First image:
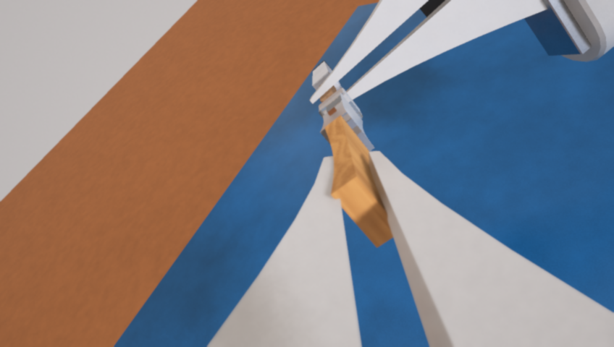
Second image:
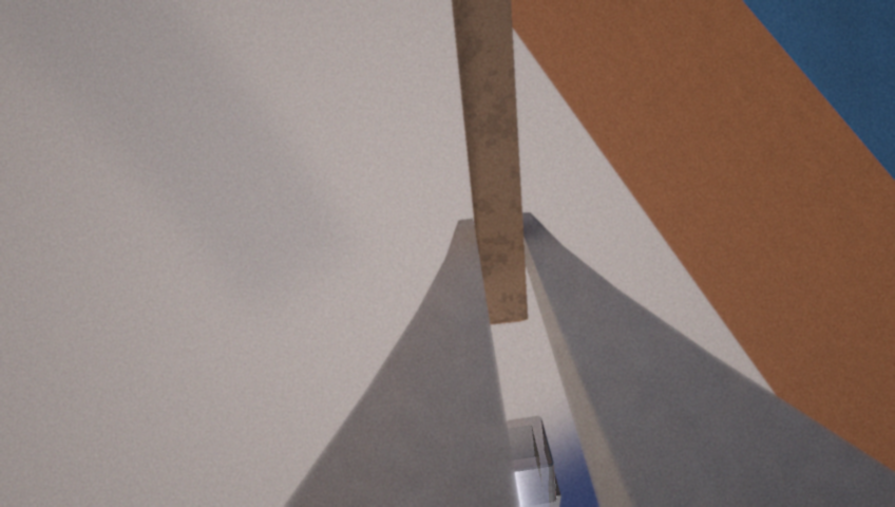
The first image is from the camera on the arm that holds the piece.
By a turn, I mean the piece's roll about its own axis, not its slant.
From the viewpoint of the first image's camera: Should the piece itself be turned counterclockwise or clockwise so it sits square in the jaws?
clockwise
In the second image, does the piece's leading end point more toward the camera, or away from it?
toward
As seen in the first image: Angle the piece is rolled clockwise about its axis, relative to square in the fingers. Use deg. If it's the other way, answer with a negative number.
-31
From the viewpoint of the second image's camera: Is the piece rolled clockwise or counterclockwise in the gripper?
clockwise
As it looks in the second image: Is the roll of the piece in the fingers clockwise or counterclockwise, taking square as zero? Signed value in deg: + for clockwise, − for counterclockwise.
31
